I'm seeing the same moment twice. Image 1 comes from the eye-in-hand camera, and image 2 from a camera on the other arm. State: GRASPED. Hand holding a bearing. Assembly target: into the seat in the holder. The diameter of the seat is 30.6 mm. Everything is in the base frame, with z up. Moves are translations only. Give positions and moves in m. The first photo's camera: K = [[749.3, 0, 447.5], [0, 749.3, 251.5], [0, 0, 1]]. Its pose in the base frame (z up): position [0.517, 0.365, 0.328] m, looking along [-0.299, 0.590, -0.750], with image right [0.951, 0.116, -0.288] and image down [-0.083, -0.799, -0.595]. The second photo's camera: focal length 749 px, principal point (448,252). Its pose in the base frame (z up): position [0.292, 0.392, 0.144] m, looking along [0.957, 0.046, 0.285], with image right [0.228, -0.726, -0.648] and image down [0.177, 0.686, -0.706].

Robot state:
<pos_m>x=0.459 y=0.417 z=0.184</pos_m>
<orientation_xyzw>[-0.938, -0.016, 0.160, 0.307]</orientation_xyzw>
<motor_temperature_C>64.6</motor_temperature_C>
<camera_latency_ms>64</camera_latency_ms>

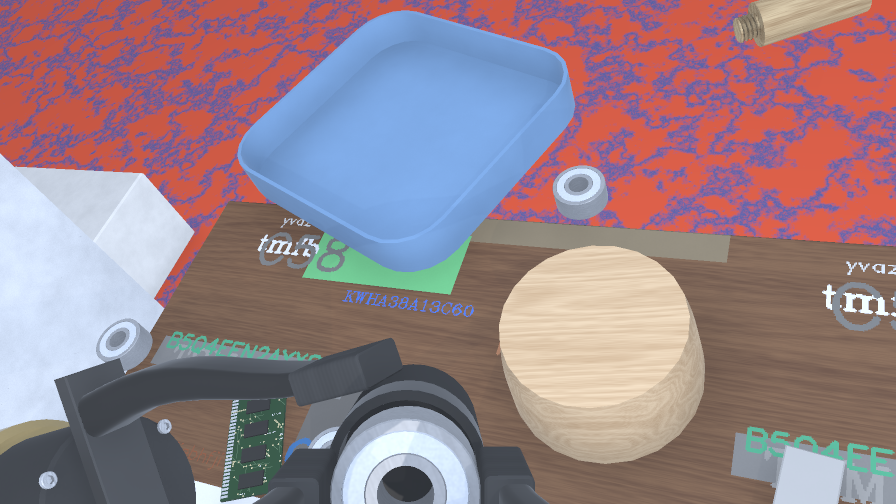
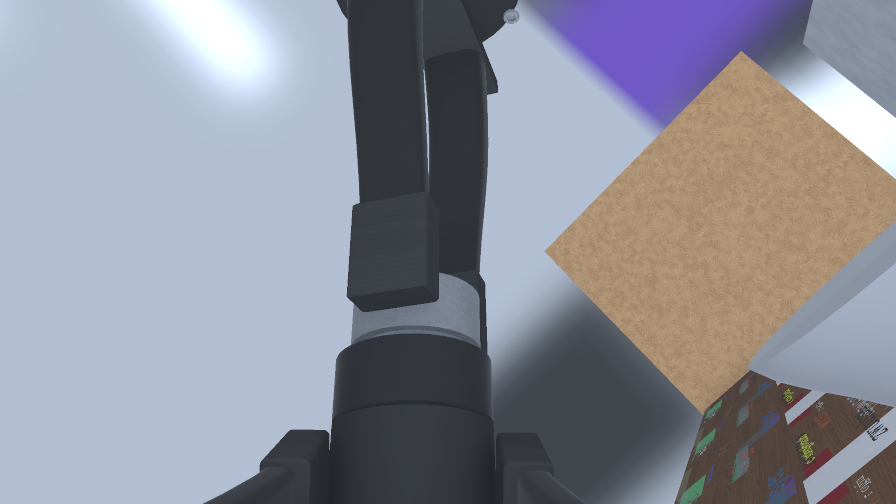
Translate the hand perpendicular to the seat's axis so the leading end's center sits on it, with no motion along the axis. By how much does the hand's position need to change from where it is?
x=0.000 y=0.000 z=0.000

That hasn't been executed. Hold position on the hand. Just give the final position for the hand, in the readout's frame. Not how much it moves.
x=0.459 y=0.417 z=0.184
